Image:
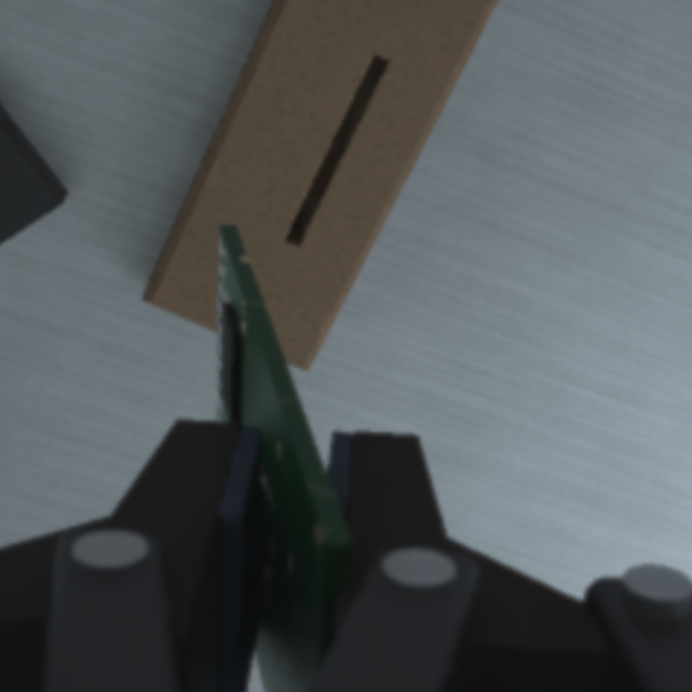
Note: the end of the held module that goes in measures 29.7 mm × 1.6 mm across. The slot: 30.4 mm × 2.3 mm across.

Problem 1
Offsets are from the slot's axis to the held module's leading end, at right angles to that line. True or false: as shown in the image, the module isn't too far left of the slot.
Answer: False

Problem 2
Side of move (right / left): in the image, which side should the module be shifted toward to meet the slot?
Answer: Right

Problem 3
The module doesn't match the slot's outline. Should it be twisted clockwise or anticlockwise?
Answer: clockwise

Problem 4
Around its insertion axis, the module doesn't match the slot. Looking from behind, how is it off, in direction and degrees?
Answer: Counter-clockwise by 23°

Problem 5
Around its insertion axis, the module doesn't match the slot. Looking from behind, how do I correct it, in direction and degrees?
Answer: Clockwise by 23°

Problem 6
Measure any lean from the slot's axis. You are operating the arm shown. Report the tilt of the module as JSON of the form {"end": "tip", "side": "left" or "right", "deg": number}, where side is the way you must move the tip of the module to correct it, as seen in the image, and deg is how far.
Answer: {"end": "tip", "side": "right", "deg": 10}

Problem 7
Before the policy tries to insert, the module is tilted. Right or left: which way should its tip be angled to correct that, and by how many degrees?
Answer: Right, 10 degrees

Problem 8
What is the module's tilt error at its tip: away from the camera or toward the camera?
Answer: The tip is off by 5° toward the camera.

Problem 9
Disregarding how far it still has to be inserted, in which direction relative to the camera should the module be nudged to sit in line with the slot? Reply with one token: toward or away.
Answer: toward

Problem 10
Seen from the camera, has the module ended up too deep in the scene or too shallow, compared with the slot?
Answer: Too deep

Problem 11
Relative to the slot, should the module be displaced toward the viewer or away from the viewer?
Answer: Toward the viewer
